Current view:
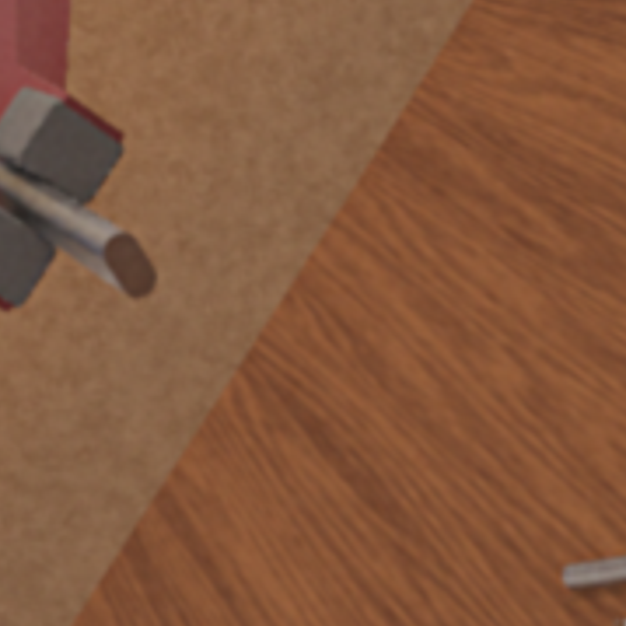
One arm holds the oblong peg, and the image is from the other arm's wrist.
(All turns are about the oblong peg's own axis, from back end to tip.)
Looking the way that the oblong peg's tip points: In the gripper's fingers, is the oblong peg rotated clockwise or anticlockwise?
anticlockwise
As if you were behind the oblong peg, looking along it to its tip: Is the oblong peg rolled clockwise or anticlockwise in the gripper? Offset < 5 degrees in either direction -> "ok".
anticlockwise
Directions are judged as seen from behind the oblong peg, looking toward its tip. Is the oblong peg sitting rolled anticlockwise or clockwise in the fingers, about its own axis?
anticlockwise
